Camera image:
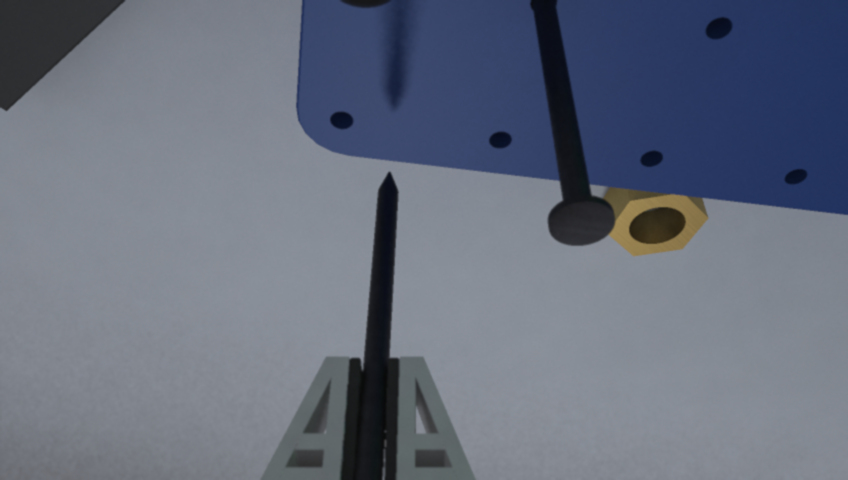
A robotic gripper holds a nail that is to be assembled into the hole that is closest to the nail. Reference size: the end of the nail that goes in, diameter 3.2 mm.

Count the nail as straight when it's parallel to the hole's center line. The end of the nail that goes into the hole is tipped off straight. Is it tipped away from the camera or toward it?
away
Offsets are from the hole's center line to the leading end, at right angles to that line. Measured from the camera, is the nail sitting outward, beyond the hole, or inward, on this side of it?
Outward
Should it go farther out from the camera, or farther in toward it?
Farther in toward the camera, 2.9 mm.
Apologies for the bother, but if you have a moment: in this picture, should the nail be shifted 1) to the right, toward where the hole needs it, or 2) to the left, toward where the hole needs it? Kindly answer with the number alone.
2
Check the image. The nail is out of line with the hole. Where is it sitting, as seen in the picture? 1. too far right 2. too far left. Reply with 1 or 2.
1
